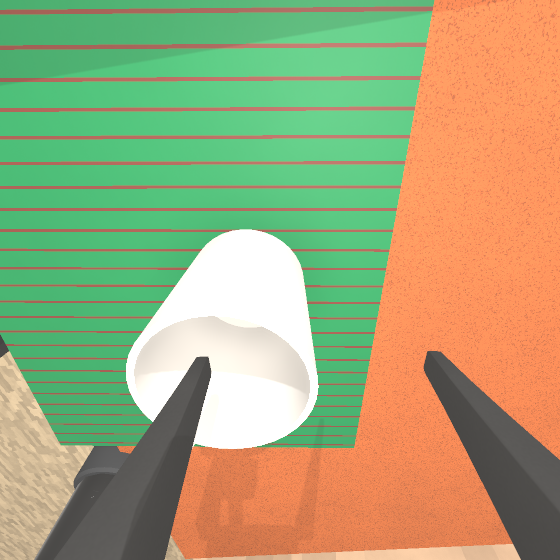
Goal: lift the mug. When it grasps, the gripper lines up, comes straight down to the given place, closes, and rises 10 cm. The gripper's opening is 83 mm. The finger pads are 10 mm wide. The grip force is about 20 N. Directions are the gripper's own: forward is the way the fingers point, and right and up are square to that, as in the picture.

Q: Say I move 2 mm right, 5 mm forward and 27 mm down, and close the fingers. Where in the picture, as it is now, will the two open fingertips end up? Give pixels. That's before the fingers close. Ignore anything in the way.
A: [225, 402] and [414, 398]

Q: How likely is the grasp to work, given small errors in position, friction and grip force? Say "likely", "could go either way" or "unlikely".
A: unlikely
